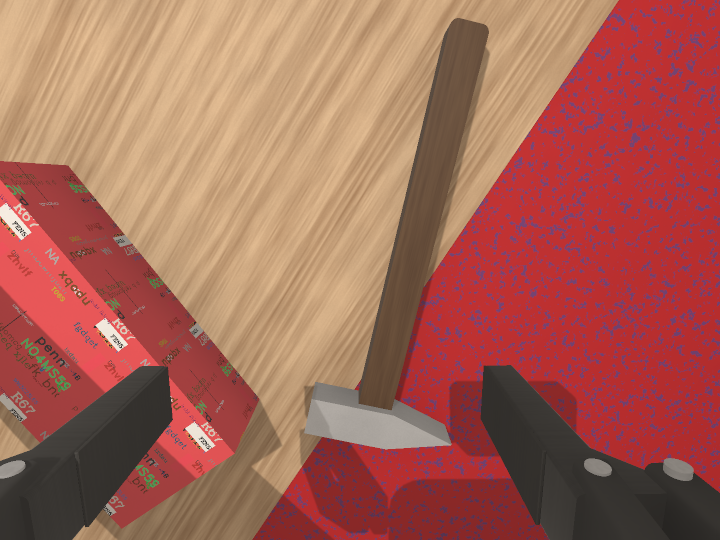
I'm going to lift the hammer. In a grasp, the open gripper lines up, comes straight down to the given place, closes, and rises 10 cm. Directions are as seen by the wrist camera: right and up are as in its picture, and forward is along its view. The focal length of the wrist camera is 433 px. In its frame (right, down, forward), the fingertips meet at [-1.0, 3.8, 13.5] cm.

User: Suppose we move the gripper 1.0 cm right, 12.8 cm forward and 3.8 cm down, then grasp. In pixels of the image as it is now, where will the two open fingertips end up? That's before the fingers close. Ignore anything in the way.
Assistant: [279, 395] and [439, 394]

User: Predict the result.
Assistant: It's held firmly, and lifts cleanly.
